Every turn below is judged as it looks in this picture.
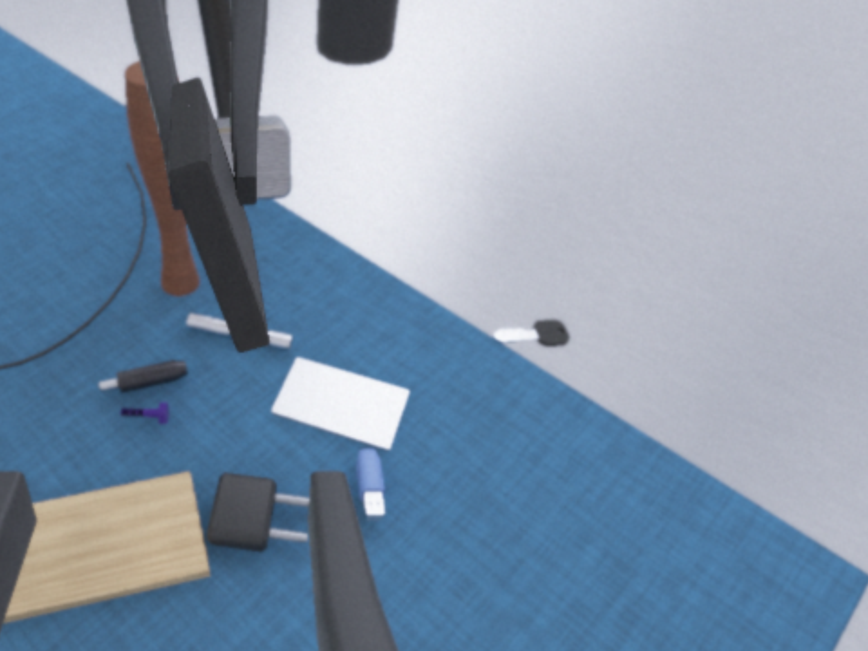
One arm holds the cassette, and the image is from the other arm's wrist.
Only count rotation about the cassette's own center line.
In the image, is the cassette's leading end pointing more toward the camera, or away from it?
Toward
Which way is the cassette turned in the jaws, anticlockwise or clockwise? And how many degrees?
14.2 degrees anticlockwise
